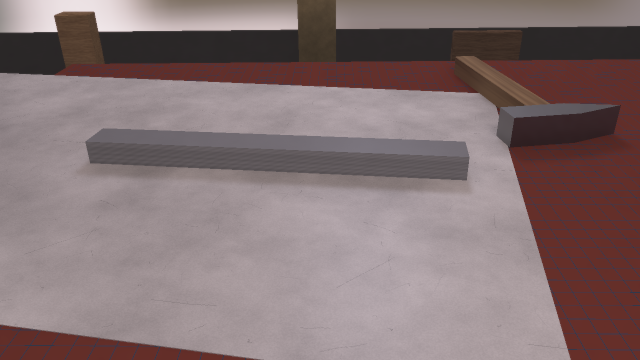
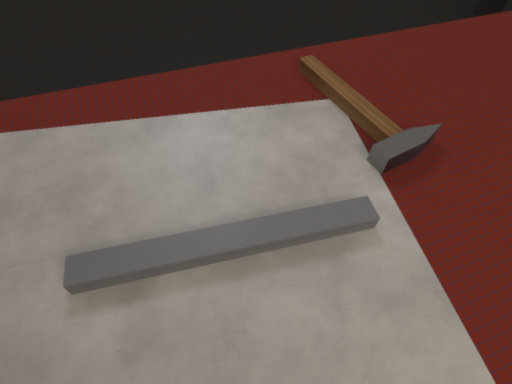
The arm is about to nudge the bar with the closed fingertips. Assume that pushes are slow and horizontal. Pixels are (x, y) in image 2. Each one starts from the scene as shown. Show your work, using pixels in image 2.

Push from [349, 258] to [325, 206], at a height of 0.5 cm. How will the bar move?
Center of mass: [231, 240]
Looking along the push, its line passes 9.6 cm right of the center of mass.
Pushing on the right turns it counterclockwise.
Answer: It slides, and turns counterclockwise by about 15° (seen from above).

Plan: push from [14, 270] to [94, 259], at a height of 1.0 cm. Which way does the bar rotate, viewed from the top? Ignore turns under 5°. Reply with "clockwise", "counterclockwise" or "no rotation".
Center of mass: [231, 240]
The line of the push goes through the center of mass.
That leaves almost no lever to turn it.
Answer: no rotation

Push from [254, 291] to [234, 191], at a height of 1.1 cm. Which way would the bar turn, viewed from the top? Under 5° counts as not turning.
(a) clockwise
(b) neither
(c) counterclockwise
Center of mass: [231, 240]
Looking along the push, its line passes 1.1 cm right of the center of mass.
Pushing on the right turns it counterclockwise.
Answer: c
